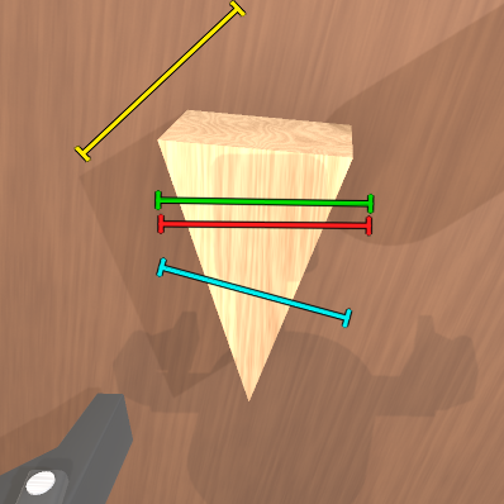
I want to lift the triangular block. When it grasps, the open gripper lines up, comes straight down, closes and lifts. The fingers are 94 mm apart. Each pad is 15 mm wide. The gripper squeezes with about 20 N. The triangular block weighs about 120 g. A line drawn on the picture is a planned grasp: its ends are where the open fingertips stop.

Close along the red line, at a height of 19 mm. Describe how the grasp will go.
It's held firmly, and lifts cleanly.
